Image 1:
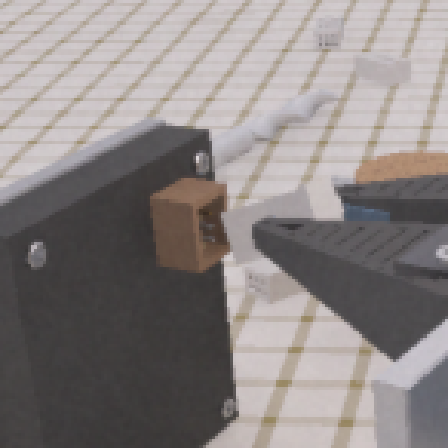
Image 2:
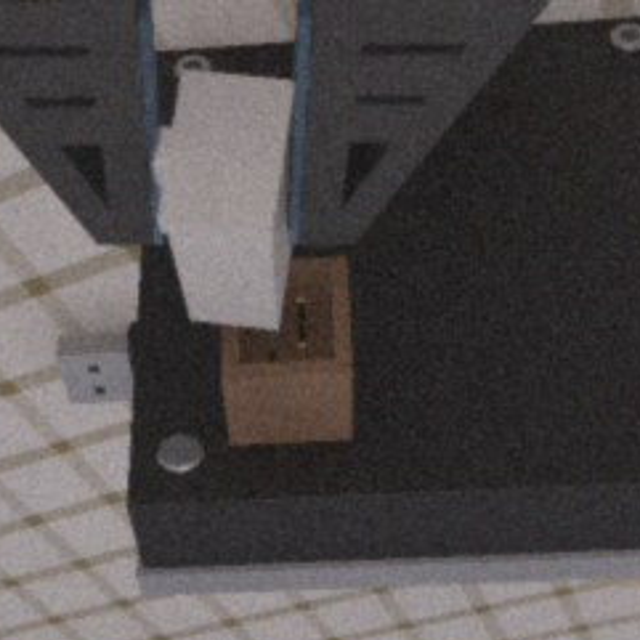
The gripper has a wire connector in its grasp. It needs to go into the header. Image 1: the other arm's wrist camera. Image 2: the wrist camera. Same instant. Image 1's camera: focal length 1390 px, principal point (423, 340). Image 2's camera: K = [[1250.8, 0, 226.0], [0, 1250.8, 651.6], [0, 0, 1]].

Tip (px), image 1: (239, 235)
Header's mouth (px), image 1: (213, 227)
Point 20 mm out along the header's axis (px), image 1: (298, 242)
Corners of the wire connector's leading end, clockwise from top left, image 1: (219, 213), (244, 206), (260, 256), (235, 265)
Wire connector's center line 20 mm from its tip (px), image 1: (315, 214)
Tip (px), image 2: (243, 271)
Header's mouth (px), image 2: (285, 316)
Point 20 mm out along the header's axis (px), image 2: (275, 147)
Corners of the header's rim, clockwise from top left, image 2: (239, 274), (330, 269), (334, 359), (239, 364)
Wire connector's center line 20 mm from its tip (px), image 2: (229, 169)
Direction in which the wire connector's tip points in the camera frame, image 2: [0.07, 0.11, 0.99]
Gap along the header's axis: 3.7 mm
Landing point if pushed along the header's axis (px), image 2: (246, 298)
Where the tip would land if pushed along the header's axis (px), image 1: (225, 232)
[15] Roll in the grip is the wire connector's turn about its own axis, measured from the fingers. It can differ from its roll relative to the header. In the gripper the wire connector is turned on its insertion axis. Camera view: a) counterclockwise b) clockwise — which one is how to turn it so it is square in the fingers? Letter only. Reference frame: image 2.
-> a
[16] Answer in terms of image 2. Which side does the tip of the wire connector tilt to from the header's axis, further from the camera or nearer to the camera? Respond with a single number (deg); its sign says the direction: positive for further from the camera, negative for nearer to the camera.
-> 22
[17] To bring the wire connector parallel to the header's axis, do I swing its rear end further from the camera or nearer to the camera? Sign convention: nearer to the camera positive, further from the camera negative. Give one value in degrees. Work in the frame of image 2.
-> -22
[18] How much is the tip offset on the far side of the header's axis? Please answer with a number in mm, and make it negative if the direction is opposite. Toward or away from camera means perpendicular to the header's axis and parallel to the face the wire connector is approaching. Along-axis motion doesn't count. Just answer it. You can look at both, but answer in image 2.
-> 2.8
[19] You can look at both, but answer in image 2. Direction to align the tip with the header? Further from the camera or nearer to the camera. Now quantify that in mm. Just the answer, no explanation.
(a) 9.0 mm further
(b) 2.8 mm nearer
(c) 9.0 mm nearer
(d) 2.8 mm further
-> b
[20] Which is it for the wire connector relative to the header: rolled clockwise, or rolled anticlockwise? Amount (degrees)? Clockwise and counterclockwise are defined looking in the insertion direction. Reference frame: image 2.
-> Clockwise, 10 degrees
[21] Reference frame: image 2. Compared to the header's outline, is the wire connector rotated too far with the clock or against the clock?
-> with
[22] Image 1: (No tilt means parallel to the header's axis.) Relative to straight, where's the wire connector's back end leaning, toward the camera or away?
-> It's leaning toward the camera.
